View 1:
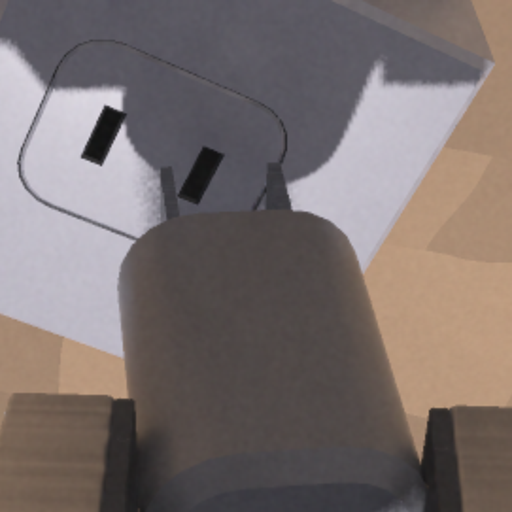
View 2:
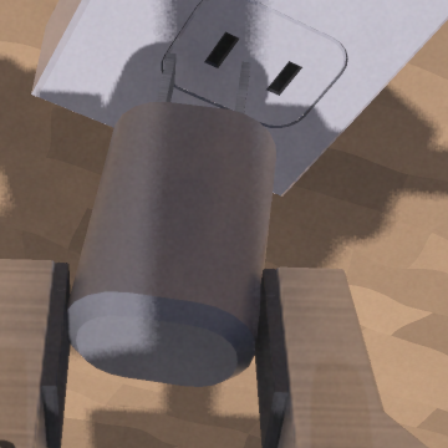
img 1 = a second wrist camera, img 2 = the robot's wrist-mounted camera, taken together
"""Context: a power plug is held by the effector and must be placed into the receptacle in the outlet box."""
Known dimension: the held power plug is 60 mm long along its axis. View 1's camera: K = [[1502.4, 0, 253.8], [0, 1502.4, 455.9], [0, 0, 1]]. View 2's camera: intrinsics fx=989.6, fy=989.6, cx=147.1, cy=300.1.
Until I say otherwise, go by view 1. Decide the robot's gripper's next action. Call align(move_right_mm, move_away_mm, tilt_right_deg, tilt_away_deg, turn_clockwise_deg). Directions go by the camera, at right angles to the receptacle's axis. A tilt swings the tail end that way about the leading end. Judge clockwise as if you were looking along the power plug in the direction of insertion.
align(-7.8, -1.7, -5, -2, 25)
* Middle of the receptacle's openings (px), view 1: (152, 156)
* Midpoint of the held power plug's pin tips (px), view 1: (219, 186)
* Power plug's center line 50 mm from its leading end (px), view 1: (276, 470)
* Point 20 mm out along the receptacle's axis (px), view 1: (151, 245)
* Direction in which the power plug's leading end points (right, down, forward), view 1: [-0.12, -0.67, 0.74]
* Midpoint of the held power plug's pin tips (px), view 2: (208, 71)
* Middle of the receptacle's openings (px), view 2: (253, 64)
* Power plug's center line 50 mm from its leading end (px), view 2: (166, 296)
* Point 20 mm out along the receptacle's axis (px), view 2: (251, 146)
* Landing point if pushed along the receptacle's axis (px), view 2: (209, 54)
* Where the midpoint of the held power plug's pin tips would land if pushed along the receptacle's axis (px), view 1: (218, 168)
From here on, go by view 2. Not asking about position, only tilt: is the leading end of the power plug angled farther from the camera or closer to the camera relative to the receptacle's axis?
Farther
